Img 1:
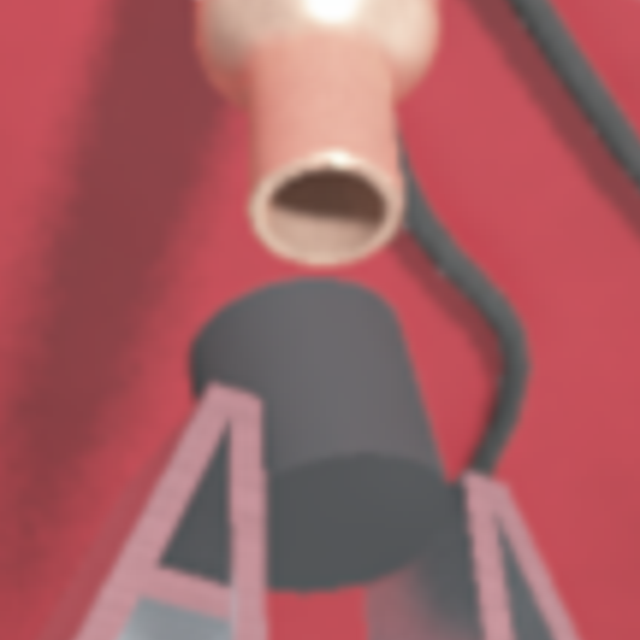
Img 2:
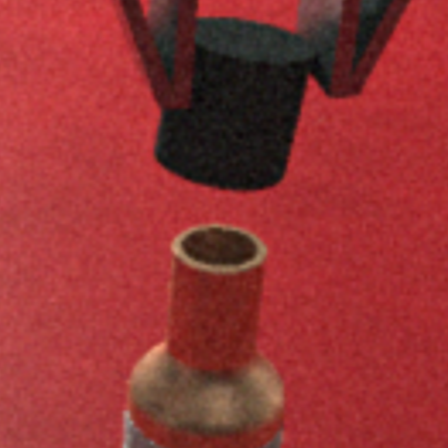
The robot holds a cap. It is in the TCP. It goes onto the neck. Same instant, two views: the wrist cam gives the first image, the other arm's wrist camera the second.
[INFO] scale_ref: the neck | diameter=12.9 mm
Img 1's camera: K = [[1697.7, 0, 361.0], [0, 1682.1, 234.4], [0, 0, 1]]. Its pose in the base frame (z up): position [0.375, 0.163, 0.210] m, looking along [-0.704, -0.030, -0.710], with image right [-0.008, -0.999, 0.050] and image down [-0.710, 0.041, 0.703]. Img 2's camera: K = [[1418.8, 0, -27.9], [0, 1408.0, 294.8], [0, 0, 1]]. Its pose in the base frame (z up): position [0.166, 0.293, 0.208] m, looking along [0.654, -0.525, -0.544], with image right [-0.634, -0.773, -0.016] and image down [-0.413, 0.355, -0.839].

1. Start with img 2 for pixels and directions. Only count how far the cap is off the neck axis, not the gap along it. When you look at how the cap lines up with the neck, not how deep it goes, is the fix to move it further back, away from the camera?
Yes
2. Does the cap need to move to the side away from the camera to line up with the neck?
Yes
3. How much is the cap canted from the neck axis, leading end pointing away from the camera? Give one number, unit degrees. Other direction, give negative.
-5.9
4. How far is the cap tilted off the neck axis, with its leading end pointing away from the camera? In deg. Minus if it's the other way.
-5.9
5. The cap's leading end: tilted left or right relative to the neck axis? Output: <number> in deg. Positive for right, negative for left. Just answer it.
-6.7
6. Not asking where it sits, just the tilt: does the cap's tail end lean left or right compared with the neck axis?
right
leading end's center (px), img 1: (295,348)
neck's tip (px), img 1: (326,213)
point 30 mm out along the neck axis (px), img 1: (340,499)
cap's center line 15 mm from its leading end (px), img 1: (331,501)
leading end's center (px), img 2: (218,164)
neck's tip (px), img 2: (219,247)
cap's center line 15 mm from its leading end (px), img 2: (242,56)
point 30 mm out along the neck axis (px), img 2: (238,45)
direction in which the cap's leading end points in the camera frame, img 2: [-0.12, 0.87, 0.47]
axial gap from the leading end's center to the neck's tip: 14.3 mm
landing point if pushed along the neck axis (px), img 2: (210,257)
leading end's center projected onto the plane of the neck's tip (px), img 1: (291,222)
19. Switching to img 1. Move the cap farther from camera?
No
